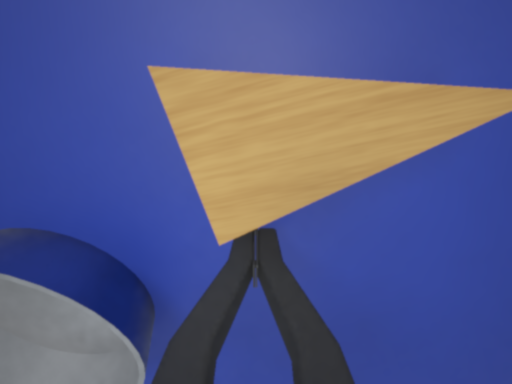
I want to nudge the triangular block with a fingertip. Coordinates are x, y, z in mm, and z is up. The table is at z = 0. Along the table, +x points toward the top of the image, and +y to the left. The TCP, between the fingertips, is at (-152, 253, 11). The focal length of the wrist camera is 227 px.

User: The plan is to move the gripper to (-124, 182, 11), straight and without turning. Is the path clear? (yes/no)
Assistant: yes

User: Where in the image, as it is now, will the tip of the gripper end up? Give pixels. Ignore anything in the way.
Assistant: (402, 194)
